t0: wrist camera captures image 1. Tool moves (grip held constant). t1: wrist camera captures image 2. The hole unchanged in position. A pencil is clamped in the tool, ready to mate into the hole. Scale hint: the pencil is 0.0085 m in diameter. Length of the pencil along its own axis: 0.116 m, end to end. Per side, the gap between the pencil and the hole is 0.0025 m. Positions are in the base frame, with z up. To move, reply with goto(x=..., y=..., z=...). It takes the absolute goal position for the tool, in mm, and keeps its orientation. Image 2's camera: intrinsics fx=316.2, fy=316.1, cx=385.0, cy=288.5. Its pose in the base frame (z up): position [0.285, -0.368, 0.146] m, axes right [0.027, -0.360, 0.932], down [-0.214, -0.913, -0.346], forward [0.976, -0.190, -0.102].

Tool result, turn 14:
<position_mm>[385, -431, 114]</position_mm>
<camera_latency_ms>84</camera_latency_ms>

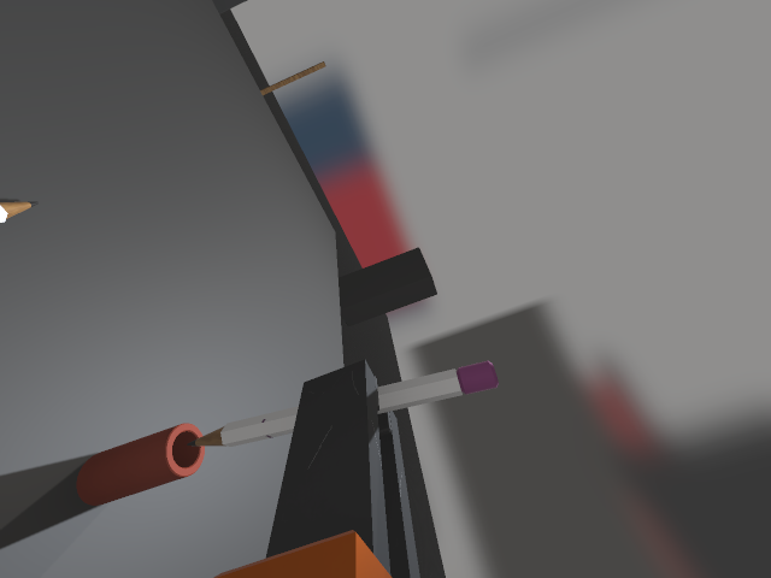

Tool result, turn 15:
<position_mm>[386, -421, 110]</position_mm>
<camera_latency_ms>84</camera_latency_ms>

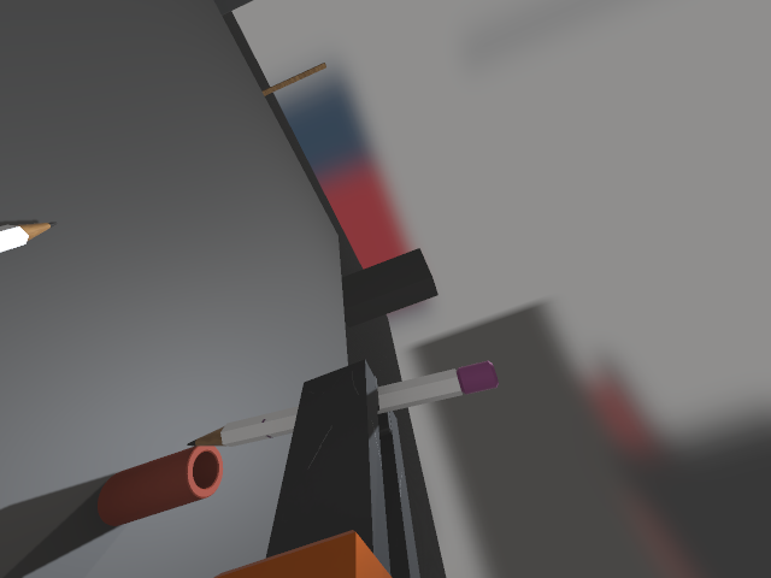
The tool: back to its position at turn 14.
goto(x=385, y=-431, z=114)
